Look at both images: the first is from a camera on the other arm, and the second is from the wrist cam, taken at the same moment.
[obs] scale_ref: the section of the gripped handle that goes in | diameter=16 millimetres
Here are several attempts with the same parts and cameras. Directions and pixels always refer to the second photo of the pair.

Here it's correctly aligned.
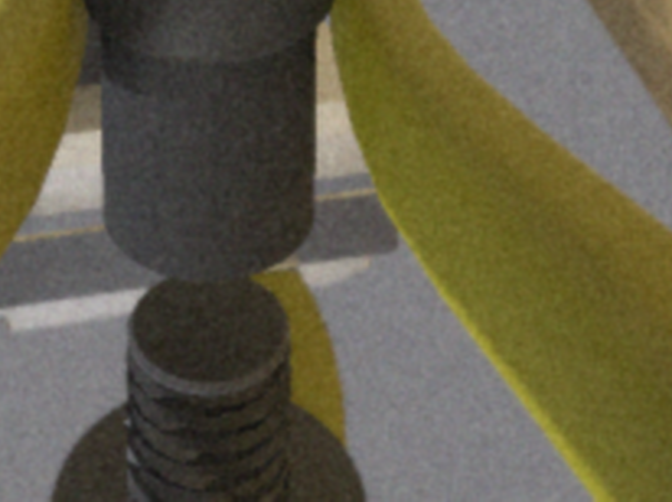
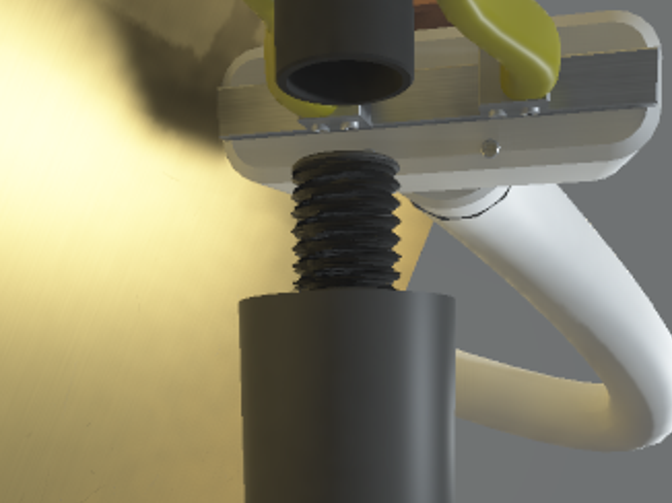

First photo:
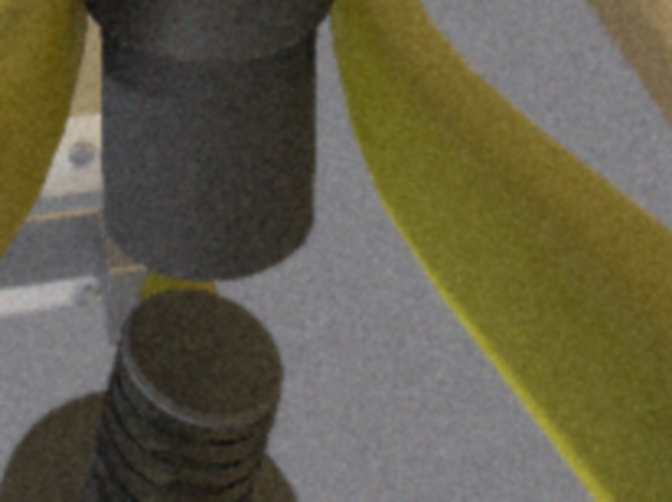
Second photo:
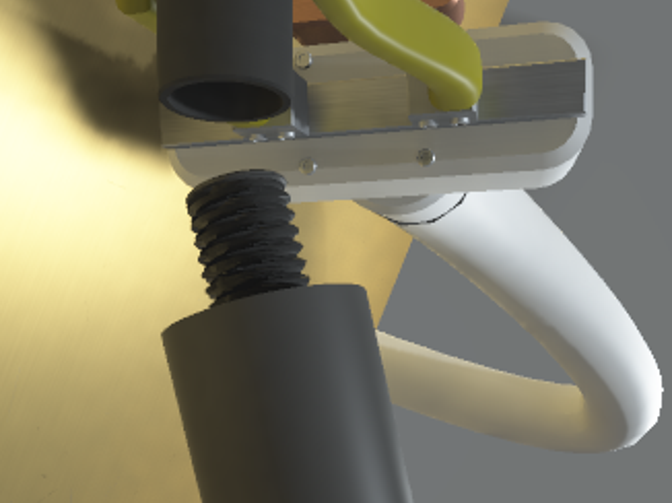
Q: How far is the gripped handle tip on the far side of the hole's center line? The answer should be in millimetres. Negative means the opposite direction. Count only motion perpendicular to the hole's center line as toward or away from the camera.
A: 2
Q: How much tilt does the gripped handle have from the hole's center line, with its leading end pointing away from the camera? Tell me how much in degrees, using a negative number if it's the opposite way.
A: 6
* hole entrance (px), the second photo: (226, 102)
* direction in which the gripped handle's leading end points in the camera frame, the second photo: [-0.23, -0.97, 0.07]
